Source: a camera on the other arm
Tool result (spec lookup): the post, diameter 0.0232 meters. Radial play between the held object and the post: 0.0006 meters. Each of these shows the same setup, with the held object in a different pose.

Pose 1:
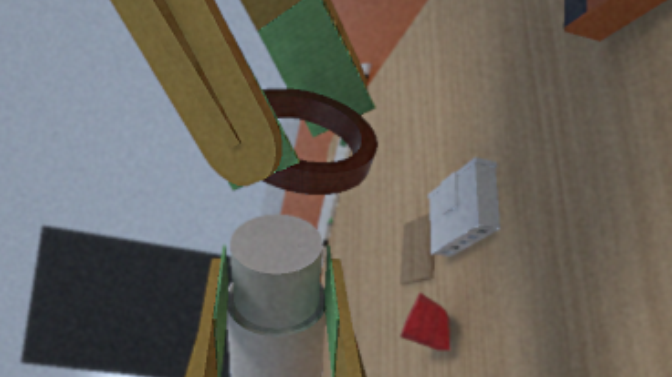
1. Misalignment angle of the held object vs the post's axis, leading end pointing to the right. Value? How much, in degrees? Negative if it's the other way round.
-11
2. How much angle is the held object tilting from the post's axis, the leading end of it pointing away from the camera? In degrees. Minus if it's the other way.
3
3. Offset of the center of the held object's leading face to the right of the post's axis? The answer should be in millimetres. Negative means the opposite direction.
5
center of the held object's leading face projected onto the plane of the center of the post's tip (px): x=296, y=252

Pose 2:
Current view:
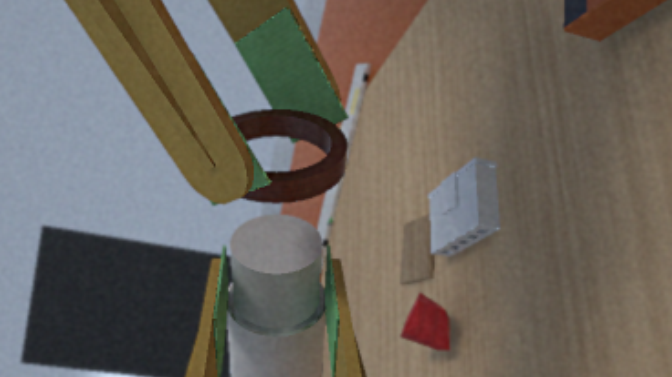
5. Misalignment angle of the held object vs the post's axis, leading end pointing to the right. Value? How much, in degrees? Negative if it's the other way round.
0
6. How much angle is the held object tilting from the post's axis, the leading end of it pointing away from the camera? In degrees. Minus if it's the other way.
0
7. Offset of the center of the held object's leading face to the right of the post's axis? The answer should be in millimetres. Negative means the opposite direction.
0
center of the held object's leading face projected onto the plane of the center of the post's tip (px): x=276, y=242

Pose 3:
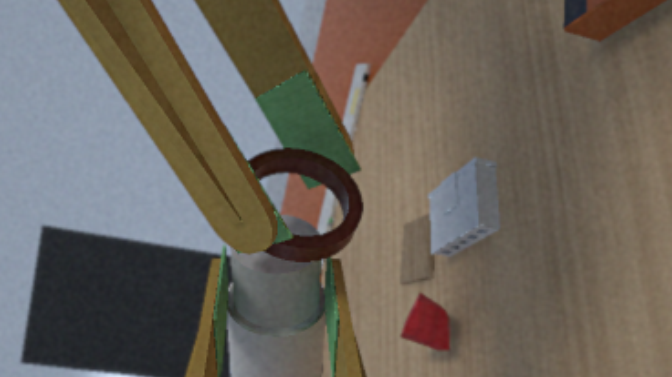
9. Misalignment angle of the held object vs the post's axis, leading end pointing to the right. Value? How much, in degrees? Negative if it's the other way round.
-10
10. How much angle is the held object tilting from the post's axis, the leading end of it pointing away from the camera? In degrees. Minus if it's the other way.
13
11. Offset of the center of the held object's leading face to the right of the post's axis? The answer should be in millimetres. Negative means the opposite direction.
4
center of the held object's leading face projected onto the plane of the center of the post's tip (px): x=294, y=236

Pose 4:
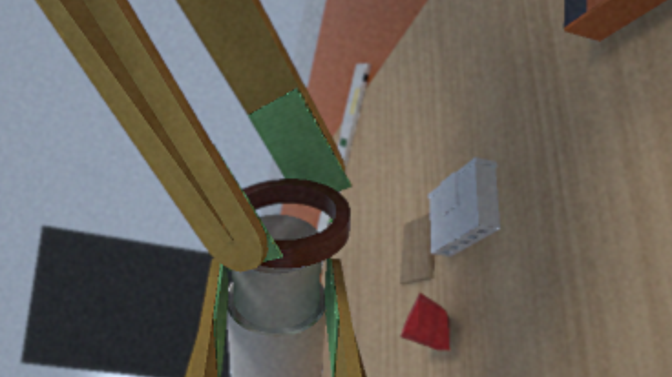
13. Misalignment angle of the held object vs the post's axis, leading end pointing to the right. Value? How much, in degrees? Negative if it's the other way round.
2
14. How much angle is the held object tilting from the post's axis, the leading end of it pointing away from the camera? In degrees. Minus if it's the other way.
-4
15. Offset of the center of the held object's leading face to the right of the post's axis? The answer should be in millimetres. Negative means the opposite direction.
2
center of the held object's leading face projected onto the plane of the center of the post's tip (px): x=286, y=240

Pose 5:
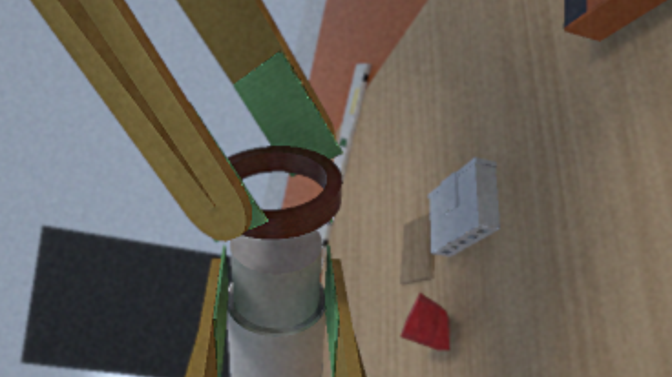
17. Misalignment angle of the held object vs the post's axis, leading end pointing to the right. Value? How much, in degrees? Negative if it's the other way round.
2
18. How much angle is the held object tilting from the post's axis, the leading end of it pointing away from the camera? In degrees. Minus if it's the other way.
-1
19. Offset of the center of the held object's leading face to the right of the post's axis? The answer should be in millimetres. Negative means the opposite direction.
0
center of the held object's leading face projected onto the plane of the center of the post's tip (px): x=275, y=243
